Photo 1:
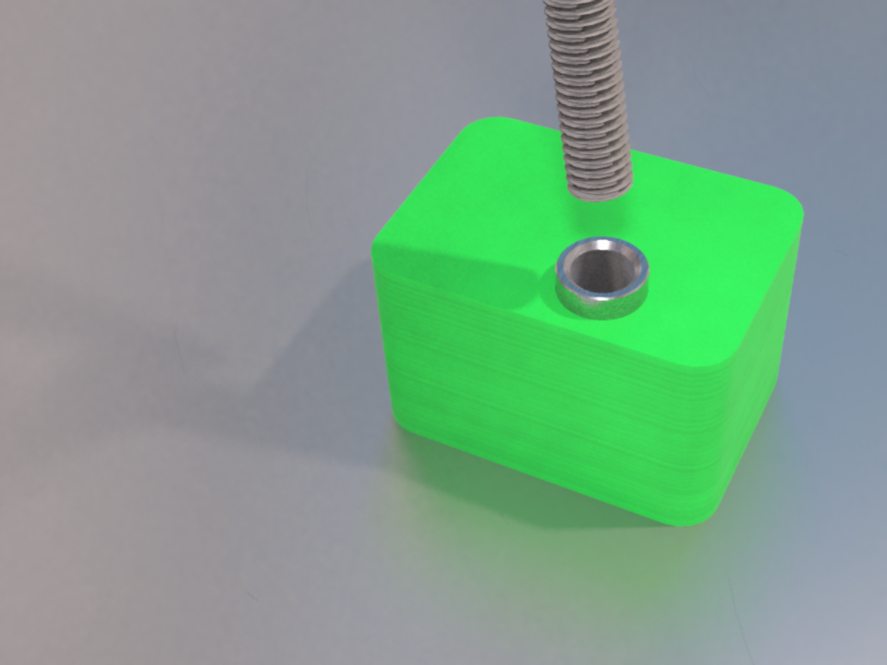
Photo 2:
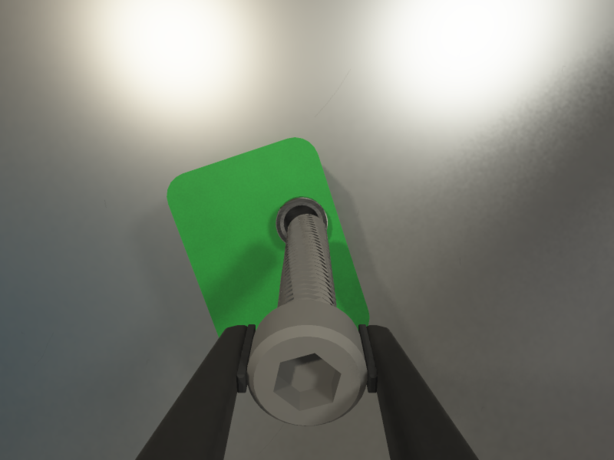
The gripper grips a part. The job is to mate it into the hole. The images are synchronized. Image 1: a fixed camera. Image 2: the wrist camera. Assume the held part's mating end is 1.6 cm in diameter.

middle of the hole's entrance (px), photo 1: [602, 266]
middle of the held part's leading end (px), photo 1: [600, 186]
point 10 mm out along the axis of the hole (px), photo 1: [603, 236]
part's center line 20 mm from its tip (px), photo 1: [591, 111]
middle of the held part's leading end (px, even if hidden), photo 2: [307, 232]
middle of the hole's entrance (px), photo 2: [301, 223]
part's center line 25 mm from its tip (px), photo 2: [307, 256]
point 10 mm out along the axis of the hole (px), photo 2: [302, 226]
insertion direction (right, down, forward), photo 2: [-0.04, -0.14, 0.99]
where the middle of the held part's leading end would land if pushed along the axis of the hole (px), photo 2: [304, 223]
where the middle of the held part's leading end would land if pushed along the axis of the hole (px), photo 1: [598, 268]
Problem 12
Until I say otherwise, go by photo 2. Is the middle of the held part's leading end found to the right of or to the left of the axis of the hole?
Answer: right
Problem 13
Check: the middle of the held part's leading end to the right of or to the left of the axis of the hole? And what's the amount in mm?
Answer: 1 mm right
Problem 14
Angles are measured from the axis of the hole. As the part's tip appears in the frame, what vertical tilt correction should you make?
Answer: Tip tilted down
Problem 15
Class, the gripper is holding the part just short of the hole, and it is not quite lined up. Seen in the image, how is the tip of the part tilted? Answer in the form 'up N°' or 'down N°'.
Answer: up 11°
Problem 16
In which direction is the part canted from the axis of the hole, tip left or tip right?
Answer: right
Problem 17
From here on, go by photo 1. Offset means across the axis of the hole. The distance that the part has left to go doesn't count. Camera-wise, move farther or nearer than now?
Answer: Farther
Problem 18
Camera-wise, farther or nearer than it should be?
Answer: Nearer
